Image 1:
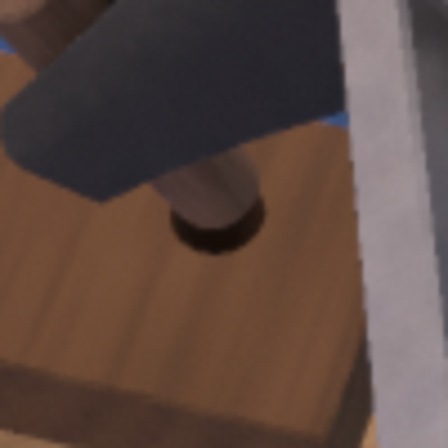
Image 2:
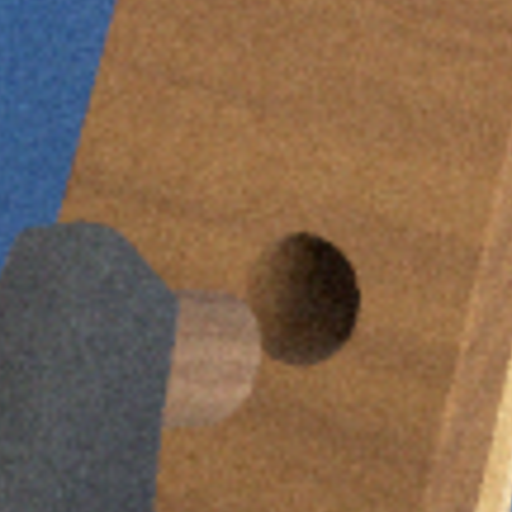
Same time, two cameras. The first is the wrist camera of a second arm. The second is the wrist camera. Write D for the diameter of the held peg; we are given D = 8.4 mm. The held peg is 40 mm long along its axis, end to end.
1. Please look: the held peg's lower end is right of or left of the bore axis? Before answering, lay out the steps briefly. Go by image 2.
Tip at (211, 357), bore at (301, 299)
Gap along the axis ≈ 8.8 mm
Pushed straight in, it lands at (264, 321)
Its miss has a component of 35.5 px left
Scale that way ≈ 12.53 px/mm
Offset = 35.5 / 12.53 = 2.8 mm
So: Left

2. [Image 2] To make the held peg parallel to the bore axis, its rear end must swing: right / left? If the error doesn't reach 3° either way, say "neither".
Right

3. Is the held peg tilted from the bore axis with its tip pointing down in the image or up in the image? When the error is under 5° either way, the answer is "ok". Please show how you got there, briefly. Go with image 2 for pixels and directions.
Tip at (211, 357)
10 mm back along its center line: (127, 358)
If it were straight, that would be at (140, 405)
The difference has a component of 43.9 px up in the image
At about 16.61 px/mm, that's 43.9 / 16.61 = 2.6 mm
Its rear end leans asin(2.6 / 10) = 15° that way, so its tip points down in the image
So: Down

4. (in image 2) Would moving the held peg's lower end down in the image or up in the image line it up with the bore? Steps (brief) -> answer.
Tip at (211, 357), bore at (301, 299)
Gap along the axis ≈ 8.8 mm
Pushed straight in, it lands at (264, 321)
Its miss has a component of 23.6 px down in the image
Scale that way ≈ 14.32 px/mm
Offset = 23.6 / 14.32 = 1.6 mm
So: Up
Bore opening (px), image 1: (218, 214)
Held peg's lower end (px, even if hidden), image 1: (220, 190)
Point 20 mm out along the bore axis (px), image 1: (188, 95)
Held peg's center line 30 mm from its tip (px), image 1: (72, 36)
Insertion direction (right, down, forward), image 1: [-0.01, 0.48, 0.88]
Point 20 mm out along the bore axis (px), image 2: (173, 386)
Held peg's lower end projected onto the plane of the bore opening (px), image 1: (231, 239)

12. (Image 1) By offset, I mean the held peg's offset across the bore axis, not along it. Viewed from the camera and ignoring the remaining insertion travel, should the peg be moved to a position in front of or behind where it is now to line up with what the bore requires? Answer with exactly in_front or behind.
behind

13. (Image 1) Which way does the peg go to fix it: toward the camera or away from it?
Away from the camera, 3.2 mm.

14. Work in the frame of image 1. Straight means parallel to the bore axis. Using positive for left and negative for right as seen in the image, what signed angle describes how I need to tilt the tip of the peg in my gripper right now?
17°

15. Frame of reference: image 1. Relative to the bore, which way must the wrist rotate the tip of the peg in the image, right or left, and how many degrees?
Left, 17 degrees
